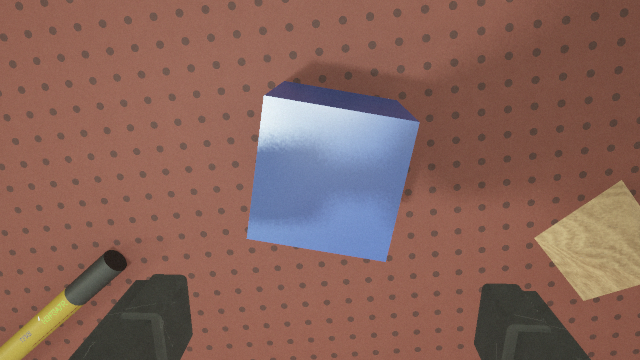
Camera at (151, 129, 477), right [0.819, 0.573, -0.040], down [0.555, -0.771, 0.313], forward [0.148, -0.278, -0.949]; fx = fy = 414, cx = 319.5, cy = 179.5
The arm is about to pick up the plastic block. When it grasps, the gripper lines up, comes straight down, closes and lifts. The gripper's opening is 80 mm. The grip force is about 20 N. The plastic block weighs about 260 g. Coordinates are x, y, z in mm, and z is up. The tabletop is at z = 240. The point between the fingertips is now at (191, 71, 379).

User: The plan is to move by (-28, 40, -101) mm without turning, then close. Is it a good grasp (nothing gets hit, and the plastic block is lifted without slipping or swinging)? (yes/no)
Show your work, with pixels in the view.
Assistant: Open fingertips: (252, 92) and (420, 94)
Their height above the table: 37 mm
Way in: clear.
The fingers overlap it by 31 mm from their tips.
Width at the pads: 64 mm
Once gripped, the pads press on it head-on.
Weight: about 260 g
Center of mass: (329, 162), 32 mm horizontally from the middle of where it's gripped
The pads can hold that.
Answer: yes

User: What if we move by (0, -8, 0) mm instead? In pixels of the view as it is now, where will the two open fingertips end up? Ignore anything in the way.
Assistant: (176, 326) and (457, 335)

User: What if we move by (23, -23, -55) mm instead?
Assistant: (253, 293) and (440, 299)

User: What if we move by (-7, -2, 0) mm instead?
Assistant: (165, 300) and (452, 308)
